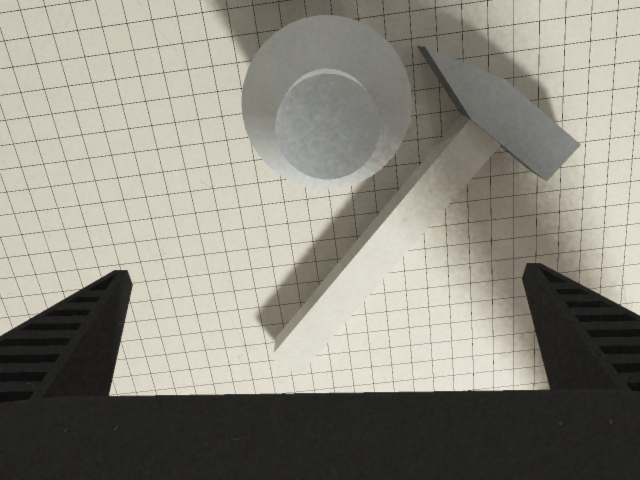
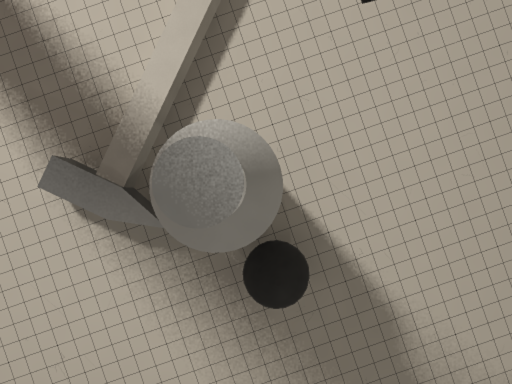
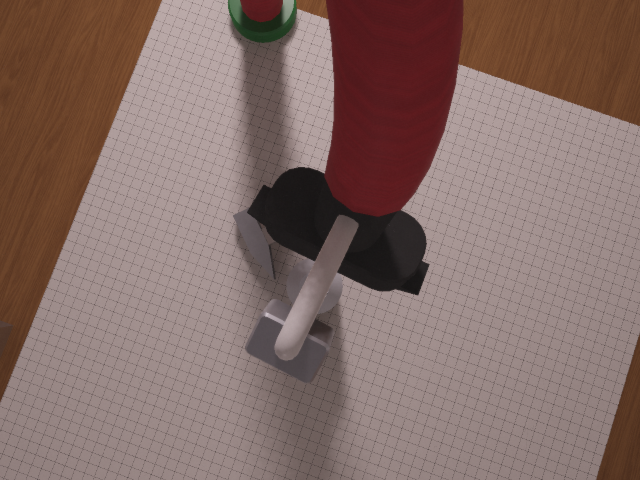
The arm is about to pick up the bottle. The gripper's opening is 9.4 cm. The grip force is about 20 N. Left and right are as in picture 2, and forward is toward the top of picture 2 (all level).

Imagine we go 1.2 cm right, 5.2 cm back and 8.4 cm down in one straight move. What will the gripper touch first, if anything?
The bottle
